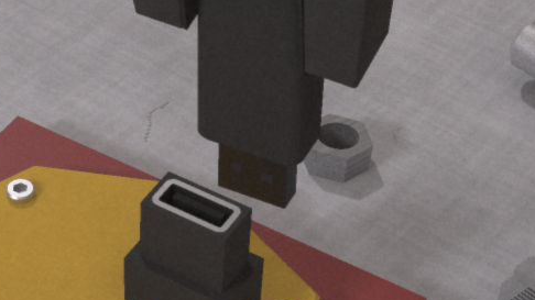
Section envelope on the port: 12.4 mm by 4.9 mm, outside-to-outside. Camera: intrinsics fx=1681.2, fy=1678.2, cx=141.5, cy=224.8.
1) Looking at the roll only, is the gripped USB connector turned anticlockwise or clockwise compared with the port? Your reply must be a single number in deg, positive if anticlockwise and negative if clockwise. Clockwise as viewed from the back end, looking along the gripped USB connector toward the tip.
+4
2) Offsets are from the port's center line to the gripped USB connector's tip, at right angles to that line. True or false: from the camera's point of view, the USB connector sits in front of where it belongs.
True
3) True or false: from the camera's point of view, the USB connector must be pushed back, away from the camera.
True
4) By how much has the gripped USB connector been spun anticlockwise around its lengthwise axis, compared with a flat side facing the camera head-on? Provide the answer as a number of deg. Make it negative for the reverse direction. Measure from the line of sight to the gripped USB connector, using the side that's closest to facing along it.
-24
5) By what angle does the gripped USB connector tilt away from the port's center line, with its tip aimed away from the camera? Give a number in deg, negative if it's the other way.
-1
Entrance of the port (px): (196, 205)
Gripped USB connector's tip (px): (256, 189)
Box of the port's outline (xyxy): [157, 182, 235, 228]
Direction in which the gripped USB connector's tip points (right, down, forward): [0.02, 0.71, 0.71]
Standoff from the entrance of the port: 0.0098 m
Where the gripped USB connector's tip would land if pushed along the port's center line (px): (253, 231)
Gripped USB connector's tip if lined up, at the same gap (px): (197, 163)
